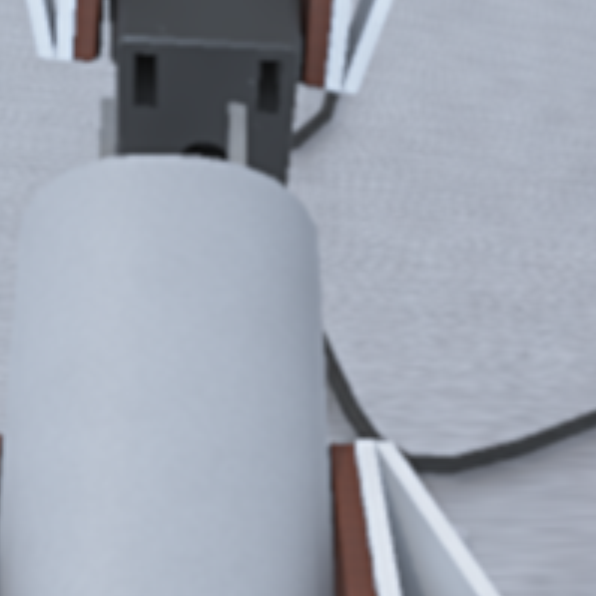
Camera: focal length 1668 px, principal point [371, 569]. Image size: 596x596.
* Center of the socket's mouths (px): [205, 120]
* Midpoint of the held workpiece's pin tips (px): [172, 158]
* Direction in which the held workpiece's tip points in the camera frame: [-0.05, -0.86, 0.51]
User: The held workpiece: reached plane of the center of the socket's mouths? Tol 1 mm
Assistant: No
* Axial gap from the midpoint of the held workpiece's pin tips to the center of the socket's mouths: 4.8 mm
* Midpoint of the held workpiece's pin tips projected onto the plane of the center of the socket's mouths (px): [172, 124]
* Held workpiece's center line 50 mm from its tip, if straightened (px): [165, 572]
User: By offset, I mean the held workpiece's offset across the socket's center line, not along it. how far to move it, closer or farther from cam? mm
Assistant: closer, 0.7 mm
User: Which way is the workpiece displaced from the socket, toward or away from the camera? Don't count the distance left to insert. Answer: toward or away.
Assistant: away
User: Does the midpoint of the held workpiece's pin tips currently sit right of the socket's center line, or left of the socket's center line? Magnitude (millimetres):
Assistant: Left, 3.4 mm
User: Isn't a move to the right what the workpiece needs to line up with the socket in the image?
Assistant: Yes
